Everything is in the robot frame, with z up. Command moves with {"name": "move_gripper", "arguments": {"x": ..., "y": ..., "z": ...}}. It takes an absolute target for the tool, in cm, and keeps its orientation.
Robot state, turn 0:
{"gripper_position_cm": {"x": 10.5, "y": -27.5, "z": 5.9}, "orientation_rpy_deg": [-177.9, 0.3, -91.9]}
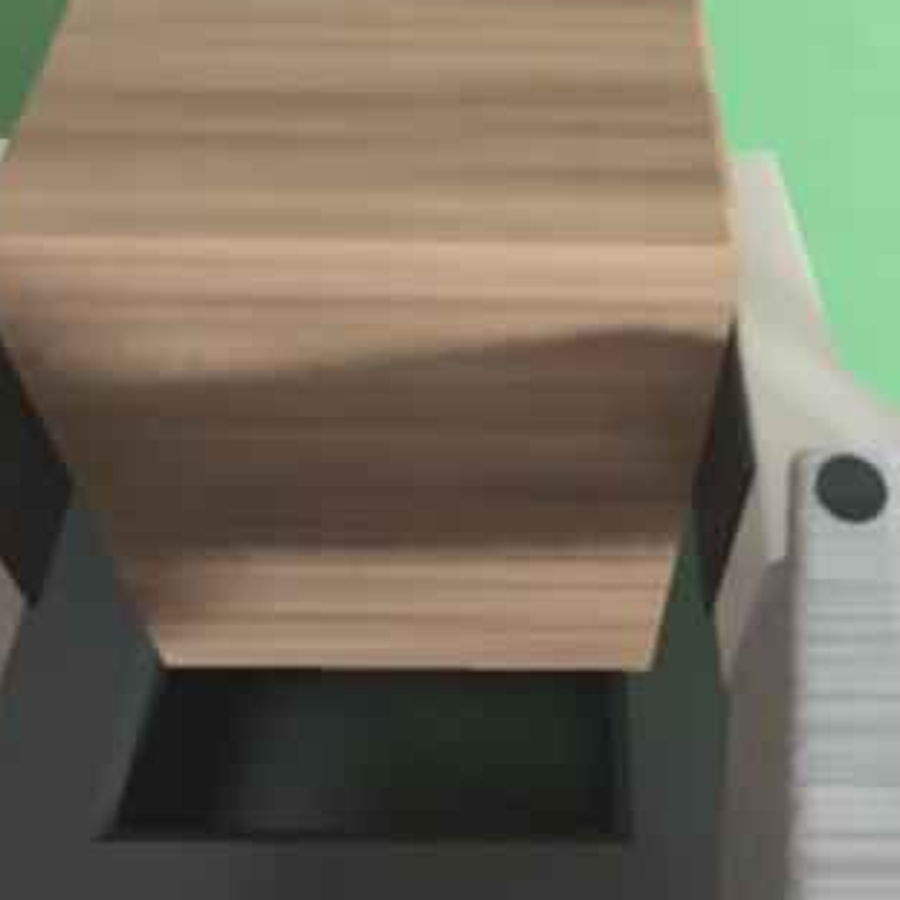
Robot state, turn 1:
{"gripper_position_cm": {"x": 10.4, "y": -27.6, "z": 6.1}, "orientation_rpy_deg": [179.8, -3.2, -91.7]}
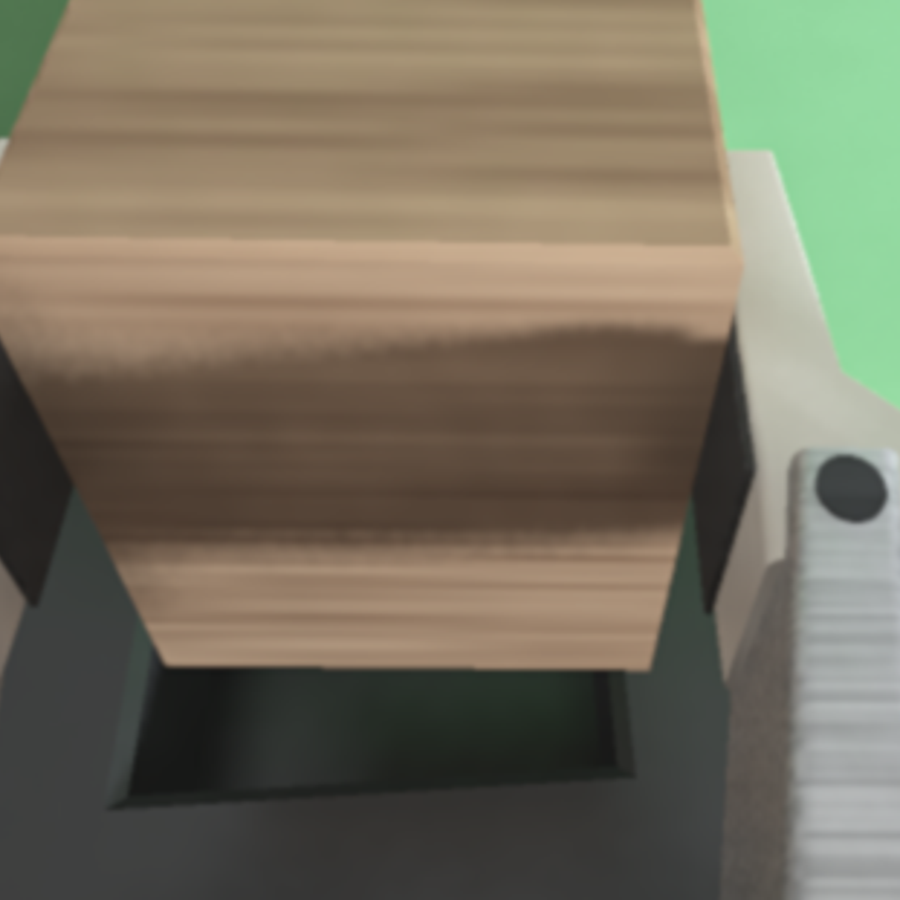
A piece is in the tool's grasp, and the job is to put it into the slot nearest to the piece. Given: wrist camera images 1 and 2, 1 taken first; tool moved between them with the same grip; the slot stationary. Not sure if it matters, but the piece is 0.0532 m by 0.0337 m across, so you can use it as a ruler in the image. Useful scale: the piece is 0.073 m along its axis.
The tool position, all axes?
{"x": 10.4, "y": -27.6, "z": 6.1}
